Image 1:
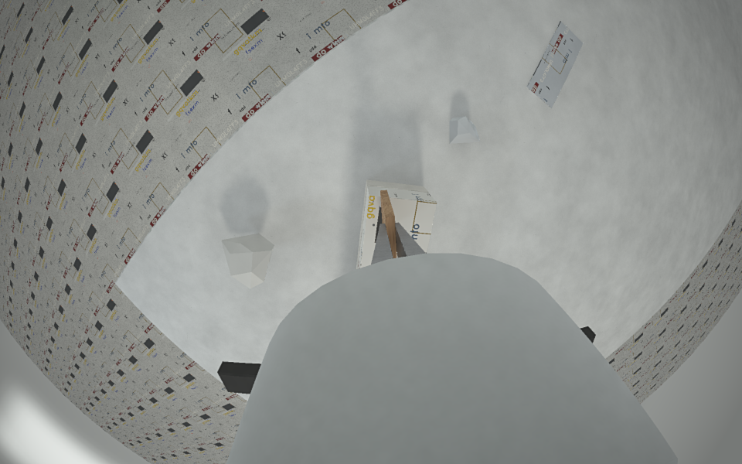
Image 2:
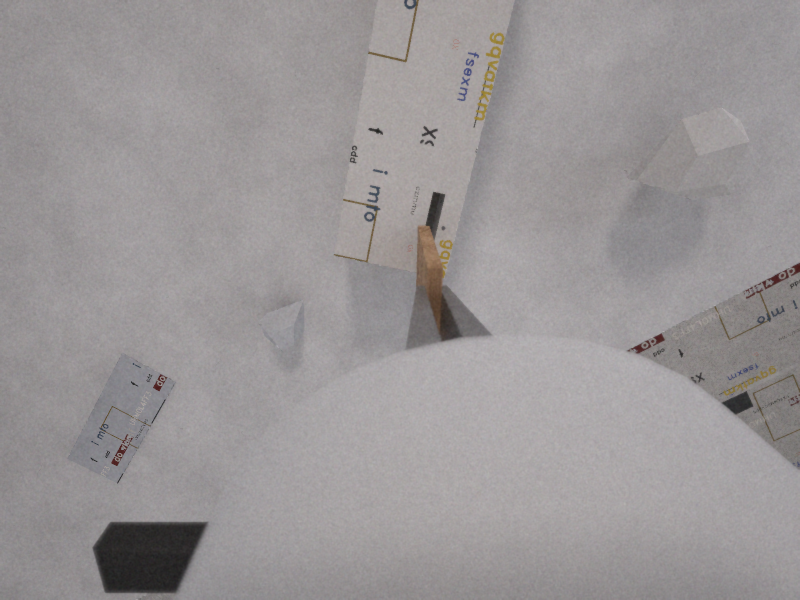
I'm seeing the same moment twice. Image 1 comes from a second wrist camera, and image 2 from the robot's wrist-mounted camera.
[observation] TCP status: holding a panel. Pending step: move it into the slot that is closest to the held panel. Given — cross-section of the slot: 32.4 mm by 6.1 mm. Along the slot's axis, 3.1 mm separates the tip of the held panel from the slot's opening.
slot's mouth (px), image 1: (380, 225)
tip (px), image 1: (384, 209)
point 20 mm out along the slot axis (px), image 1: (382, 234)
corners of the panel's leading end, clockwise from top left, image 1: (380, 190), (386, 189), (389, 227), (382, 227)
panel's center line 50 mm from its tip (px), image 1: (389, 230)
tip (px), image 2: (422, 257)
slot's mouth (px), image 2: (431, 225)
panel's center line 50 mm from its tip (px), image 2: (429, 291)
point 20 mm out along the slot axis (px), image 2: (433, 233)
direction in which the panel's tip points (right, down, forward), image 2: [-0.01, -0.35, 0.94]
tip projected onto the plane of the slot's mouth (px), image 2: (422, 255)
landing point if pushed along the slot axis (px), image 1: (384, 207)
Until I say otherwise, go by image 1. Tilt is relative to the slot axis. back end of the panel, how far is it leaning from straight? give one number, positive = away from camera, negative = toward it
-2°
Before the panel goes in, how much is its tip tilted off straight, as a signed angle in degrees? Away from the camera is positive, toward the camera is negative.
+2°
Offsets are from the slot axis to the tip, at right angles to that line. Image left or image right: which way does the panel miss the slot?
Image right
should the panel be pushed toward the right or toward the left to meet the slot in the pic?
toward the left
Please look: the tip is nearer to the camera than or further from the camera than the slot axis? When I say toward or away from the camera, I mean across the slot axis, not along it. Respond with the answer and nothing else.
nearer
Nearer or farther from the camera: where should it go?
farther
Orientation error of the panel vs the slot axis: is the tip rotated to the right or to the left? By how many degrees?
right, 1°
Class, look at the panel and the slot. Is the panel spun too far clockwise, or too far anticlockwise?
anticlockwise
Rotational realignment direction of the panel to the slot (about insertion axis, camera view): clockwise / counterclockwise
clockwise
